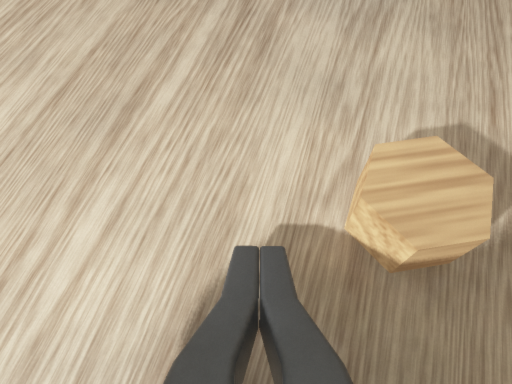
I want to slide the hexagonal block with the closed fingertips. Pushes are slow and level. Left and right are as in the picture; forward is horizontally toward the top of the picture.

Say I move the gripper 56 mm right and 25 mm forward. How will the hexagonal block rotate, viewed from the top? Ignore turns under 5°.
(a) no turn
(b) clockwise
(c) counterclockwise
b
